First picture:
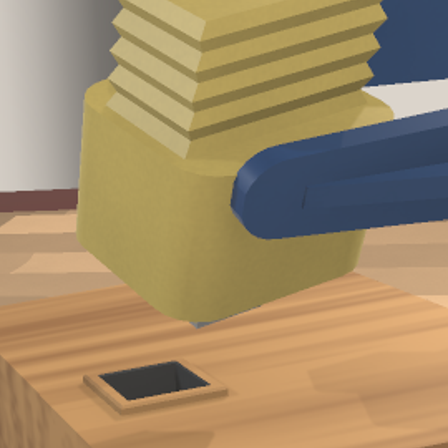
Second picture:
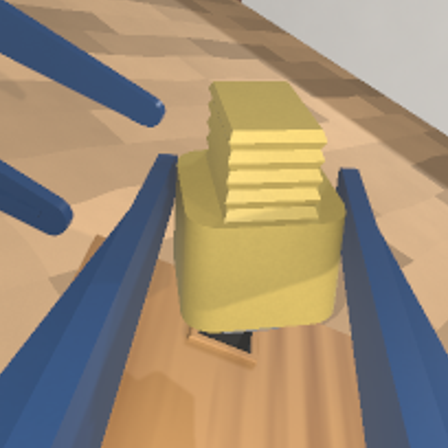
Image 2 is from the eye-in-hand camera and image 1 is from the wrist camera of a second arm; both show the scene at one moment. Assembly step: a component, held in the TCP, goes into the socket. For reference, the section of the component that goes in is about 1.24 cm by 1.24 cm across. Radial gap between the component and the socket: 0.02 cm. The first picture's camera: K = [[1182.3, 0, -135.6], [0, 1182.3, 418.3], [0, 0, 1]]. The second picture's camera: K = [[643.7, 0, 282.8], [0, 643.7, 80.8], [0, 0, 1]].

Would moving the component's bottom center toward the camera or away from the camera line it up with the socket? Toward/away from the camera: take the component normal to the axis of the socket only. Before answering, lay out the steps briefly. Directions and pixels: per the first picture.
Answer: The first picture: bottom at (205, 298), socket at (152, 379)
The second picture: bottom at (246, 313), socket at (226, 324)
Let g be the gap along the axis, d the offset away from the first picture's camera, and s the offset to the right in the first picture
s ≈ 8.5 mm
In the first picture it looks 12.2 mm out along the axis: 0.94 g + 0.34 d - 0.01 s = 12.2
In the second picture it looks 2.7 mm across the axis (right is positive): 0.99 d - 0.15 s = 2.7
Solving: g = 11.6 mm, d = 4.0 mm
Final answer: Toward
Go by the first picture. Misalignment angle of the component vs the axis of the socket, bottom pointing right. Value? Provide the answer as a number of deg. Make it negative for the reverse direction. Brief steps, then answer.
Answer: Bottom at (205, 298)
30 mm back along its center line: (232, 120)
If it were straight, that would be at (198, 100)
The difference has a component of 31.1 px right
At about 7.35 px/mm, that's 31.1 / 7.35 = 4.2 mm
Its tail end leans asin(4.2 / 30) = 8° that way, so its bottom points left
Final answer: -8
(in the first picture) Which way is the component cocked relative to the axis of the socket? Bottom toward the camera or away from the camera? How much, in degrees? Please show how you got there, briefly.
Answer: If it were straight, the component would be seen about 74° from end-on
It's seen about 55° from end-on
Its tail end leans 74 - 55 = 19° toward the camera, so its bottom points away from the camera
Final answer: Away, 19 degrees
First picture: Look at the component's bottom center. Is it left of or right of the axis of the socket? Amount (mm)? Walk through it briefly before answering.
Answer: Bottom at (205, 298), socket at (152, 379)
Gap along the axis ≈ 11.6 mm
Pushed straight in, it lands at (207, 368)
Its miss has a component of 55.4 px right
Scale that way ≈ 6.55 px/mm
Offset = 55.4 / 6.55 = 8.5 mm
Final answer: Right, 8.5 mm
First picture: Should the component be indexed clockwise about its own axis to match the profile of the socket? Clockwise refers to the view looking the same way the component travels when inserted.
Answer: Yes
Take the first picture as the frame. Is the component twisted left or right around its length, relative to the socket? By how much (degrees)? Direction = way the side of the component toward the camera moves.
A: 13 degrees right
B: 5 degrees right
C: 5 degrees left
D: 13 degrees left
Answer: A
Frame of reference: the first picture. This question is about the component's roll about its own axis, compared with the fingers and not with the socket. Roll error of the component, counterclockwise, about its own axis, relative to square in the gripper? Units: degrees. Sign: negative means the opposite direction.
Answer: +13
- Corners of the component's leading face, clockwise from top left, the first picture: (151, 290), (212, 269), (260, 306), (197, 329)
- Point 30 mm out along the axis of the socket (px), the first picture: (142, 190)
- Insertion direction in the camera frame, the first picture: [0.13, 0.93, 0.35]
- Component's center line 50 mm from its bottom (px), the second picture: (263, 104)
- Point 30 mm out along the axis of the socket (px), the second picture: (279, 225)
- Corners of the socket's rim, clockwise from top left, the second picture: (205, 298), (252, 316), (249, 352), (199, 332)
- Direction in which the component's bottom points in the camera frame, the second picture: [-0.09, 0.95, 0.31]
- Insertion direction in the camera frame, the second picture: [-0.43, 0.86, 0.27]
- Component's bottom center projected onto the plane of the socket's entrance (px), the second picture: (225, 352)
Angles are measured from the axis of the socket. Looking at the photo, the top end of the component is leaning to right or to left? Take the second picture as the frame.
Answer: left
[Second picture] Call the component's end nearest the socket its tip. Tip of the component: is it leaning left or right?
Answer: Right.
